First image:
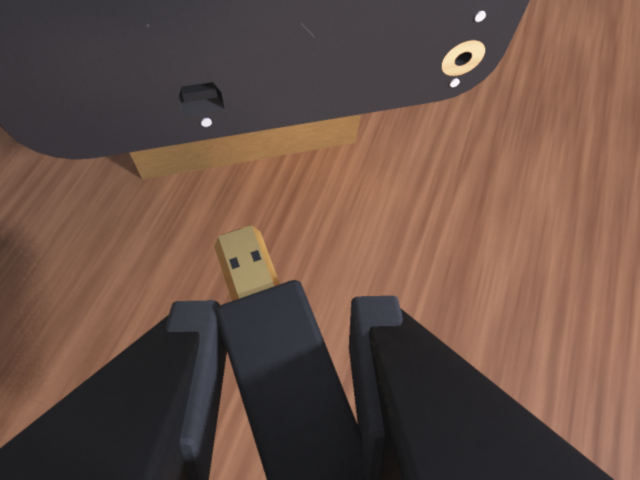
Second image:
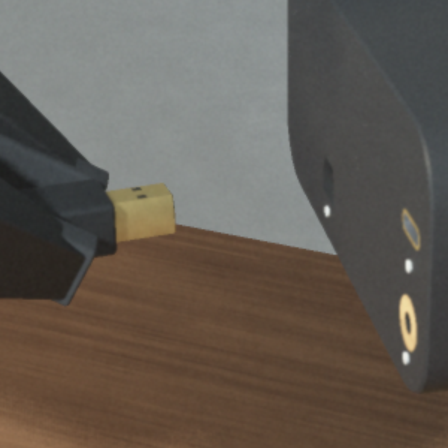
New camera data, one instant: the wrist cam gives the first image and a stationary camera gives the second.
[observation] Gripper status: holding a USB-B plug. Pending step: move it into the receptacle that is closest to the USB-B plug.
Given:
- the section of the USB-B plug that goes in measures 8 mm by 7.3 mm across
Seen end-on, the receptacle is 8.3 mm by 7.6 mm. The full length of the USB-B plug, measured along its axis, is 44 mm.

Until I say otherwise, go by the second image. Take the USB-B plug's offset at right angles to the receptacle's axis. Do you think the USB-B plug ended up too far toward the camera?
Yes
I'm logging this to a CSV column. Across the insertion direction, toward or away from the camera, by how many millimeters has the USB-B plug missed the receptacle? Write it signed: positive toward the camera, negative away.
1
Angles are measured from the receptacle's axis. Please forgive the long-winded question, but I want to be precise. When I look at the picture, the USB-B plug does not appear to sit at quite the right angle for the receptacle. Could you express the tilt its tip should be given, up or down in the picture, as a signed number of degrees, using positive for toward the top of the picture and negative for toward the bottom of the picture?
-3.3°
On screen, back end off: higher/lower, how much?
Lower, 3.3°
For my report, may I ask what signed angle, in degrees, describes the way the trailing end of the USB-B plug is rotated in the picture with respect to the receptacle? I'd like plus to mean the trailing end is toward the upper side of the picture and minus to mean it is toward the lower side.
-3.3°
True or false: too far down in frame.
True
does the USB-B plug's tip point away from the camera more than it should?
yes
